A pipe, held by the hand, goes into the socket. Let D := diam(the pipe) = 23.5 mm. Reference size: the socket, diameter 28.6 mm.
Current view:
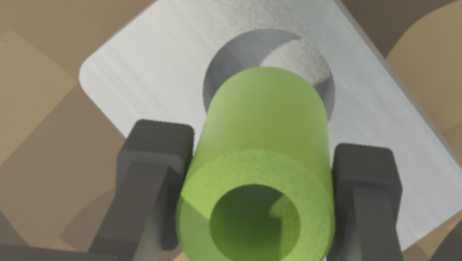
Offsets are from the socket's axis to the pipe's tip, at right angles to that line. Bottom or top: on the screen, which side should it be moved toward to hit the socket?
top
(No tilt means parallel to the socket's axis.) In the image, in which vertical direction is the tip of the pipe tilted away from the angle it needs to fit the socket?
Up
